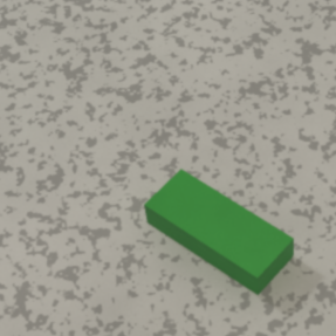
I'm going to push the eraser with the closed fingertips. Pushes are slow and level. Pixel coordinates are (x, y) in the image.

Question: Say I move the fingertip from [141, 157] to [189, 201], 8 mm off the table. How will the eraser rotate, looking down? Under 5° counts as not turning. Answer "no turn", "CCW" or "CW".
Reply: no turn
